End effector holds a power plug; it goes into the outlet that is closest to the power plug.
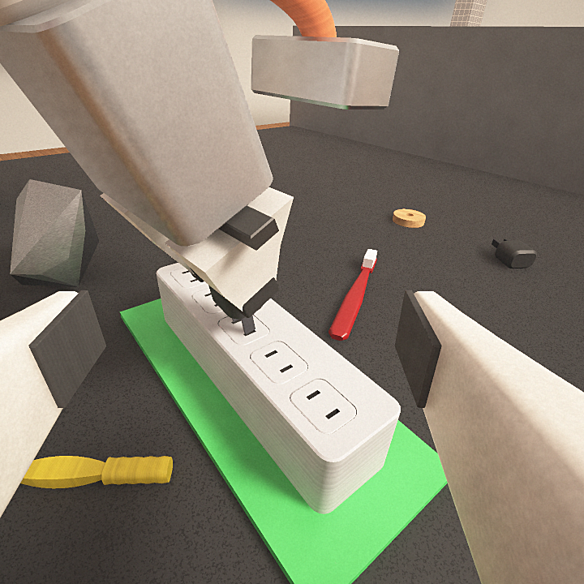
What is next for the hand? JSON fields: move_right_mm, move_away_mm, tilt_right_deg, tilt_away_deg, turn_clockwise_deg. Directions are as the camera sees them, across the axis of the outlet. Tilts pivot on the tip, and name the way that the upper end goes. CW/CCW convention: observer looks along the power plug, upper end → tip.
{"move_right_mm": -0.3, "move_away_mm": 0.2, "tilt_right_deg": 8, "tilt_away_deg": 6, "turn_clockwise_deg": -1}
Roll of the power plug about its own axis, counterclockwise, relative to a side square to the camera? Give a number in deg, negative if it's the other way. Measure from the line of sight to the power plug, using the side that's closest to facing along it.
+22
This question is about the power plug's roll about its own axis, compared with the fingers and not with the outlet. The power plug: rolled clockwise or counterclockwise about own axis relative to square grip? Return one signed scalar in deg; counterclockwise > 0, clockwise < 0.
-6
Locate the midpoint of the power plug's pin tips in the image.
(243, 325)
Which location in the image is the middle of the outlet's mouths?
(243, 326)
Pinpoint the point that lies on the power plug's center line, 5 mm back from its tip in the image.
(242, 318)
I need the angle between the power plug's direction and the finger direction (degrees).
14
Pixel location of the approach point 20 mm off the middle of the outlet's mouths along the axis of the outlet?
(242, 297)
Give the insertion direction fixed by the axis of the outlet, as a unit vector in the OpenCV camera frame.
[-0.04, 0.83, 0.55]
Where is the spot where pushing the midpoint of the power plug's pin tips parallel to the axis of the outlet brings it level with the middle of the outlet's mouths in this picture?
(244, 326)
